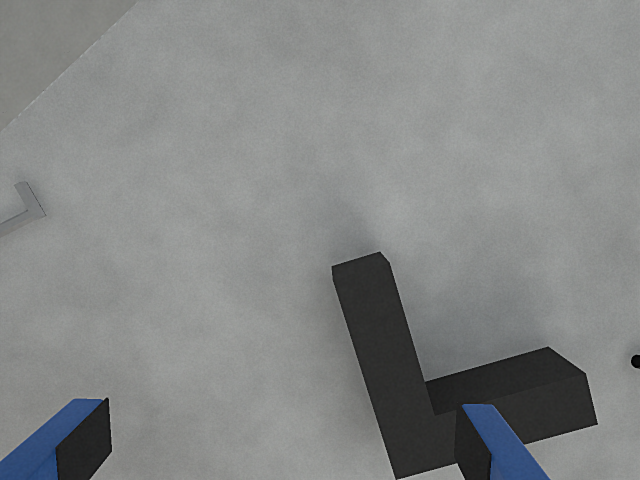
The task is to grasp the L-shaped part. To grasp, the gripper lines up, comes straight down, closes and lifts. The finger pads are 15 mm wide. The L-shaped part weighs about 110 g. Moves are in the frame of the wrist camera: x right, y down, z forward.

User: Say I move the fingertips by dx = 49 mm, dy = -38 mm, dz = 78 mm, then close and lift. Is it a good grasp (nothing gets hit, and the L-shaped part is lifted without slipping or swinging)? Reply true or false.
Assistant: true
